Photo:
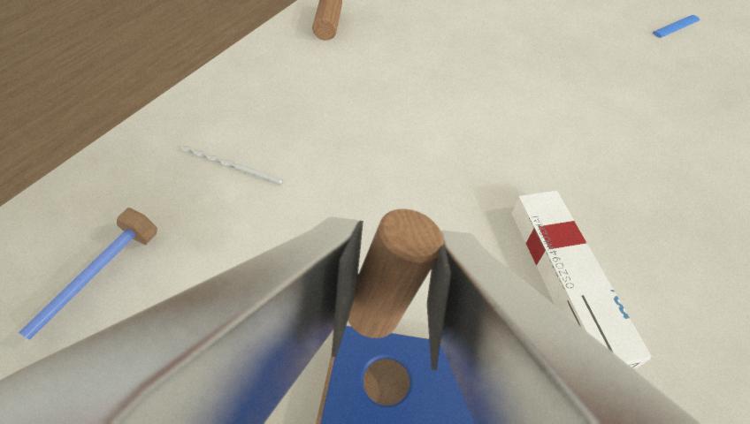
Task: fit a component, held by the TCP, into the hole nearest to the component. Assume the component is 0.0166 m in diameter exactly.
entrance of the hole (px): [386, 380]
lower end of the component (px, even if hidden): [371, 314]
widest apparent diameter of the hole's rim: 48 px
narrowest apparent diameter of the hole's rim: 46 px
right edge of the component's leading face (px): [394, 319]
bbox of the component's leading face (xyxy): [347, 293, 394, 336]
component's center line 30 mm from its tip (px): [401, 255]
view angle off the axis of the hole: 16.8°
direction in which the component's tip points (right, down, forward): [-0.27, 0.66, 0.70]
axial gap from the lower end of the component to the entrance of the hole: 38 mm
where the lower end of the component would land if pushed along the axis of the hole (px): [369, 357]
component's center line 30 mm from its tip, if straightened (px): [373, 263]
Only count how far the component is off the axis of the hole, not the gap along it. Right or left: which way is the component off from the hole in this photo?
It's off to the left.
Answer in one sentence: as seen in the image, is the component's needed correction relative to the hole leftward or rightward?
Its needed correction is rightward.
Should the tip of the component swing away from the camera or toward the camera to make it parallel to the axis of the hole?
away
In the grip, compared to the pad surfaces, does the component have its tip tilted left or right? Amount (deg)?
left, 12.7°
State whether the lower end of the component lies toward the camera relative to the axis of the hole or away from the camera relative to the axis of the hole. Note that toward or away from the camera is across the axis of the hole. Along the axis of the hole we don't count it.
away
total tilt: 14.8°
